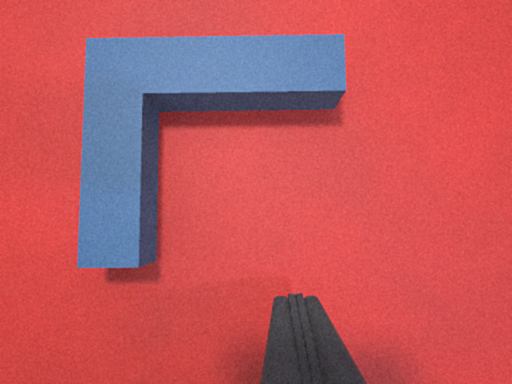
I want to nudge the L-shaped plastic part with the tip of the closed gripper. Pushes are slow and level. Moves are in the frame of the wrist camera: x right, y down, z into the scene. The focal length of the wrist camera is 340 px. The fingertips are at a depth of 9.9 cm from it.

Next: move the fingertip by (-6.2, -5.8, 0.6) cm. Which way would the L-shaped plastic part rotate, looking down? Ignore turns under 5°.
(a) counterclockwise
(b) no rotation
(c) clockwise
c

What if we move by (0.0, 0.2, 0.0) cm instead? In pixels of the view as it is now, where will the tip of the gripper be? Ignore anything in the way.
(294, 324)
